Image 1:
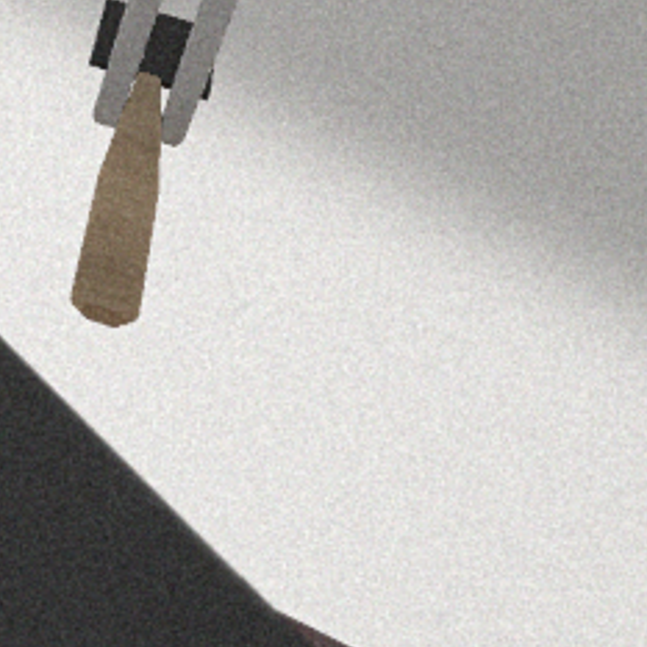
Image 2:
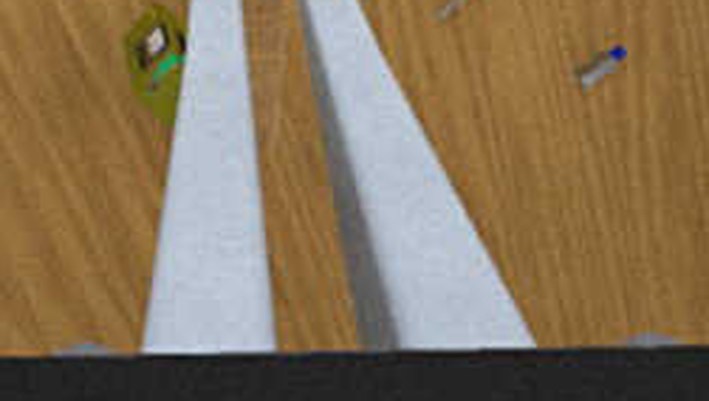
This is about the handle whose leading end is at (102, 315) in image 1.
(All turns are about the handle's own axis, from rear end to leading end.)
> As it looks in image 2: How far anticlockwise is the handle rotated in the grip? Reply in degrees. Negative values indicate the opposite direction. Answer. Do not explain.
0.0

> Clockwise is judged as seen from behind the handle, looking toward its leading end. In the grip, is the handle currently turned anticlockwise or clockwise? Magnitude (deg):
0.0°
